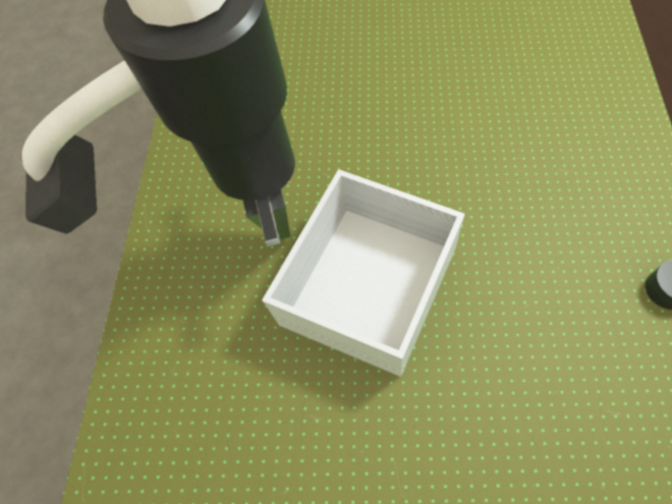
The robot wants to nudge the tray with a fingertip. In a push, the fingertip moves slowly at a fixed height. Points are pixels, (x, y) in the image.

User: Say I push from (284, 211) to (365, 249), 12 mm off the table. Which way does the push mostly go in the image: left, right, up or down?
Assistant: right

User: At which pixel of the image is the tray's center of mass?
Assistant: (369, 275)

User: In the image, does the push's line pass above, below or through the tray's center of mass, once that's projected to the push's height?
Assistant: Above it

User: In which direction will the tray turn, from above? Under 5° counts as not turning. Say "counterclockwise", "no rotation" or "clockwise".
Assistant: clockwise
